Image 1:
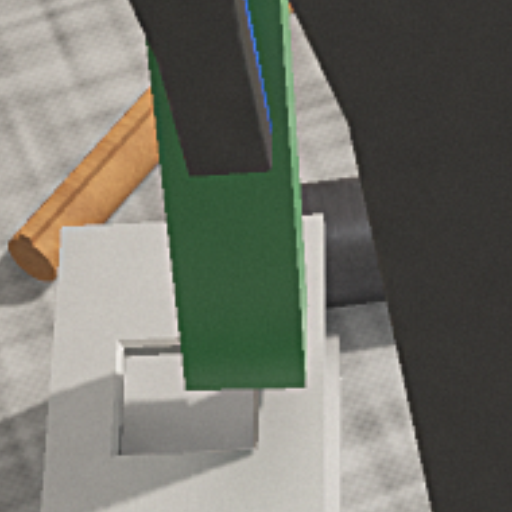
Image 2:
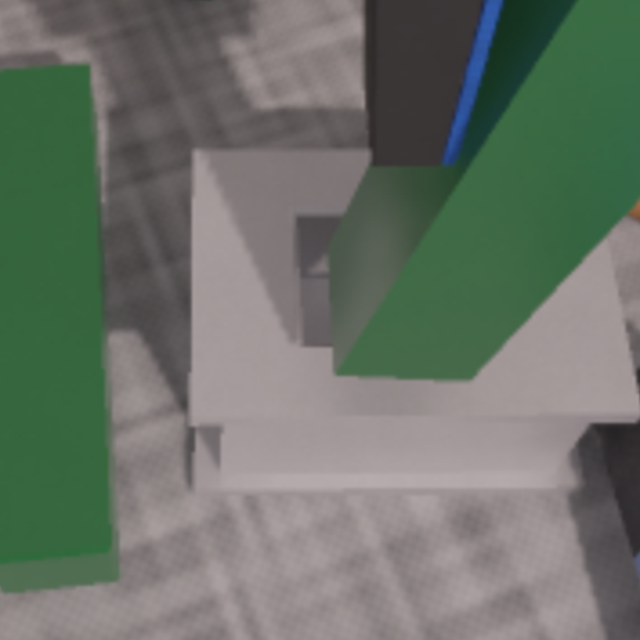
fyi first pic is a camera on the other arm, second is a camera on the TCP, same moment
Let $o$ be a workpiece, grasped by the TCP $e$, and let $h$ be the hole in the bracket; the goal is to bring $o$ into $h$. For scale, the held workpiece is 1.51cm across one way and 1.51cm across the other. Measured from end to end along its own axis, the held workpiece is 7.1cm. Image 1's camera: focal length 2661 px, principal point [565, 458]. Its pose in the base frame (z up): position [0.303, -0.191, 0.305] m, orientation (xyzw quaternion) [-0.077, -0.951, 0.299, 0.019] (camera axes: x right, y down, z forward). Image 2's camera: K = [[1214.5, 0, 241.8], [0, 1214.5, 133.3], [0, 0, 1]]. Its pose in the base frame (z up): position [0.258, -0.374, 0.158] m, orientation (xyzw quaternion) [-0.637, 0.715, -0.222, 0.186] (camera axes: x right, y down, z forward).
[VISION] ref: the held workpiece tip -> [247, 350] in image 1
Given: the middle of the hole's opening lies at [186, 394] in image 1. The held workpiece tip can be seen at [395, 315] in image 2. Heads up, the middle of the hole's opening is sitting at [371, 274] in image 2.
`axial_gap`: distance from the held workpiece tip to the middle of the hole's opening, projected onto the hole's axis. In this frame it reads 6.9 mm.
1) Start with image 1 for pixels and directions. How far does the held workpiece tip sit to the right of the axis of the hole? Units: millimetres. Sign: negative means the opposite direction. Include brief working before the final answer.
Lower end at [247, 350], hole at [186, 394]
Gap along the axis ≈ 6.9 mm
Pushed straight in, it lands at [253, 383]
Its miss has a component of 68.1 px to the right
Scale that way ≈ 7.81 px/mm
Offset = 68.1 / 7.81 = 8.7 mm
=> 8.7
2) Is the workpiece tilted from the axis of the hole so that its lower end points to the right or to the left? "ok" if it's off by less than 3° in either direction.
Left
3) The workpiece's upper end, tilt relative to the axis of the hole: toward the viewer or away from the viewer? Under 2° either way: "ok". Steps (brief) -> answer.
If it were straight, the workpiece would be seen about 38° from end-on
It's seen about 46° from end-on
Its upper end leans 46 - 38 = 8° away from the viewer, so its lower end points toward the viewer
=> Away
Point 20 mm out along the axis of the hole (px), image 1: [165, 297]
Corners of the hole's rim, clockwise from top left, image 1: [122, 344], [254, 338], [252, 445], [116, 451]
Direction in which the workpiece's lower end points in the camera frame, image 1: [-0.02, 0.68, 0.73]
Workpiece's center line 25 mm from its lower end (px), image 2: [467, 212]
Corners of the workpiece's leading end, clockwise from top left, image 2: [331, 255], [449, 262], [462, 378], [337, 372]
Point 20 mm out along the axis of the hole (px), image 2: [391, 187]
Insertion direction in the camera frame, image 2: [-0.02, 0.55, 0.83]
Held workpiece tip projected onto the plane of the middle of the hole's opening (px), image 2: [388, 341]
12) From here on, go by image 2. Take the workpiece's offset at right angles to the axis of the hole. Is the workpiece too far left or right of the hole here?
right
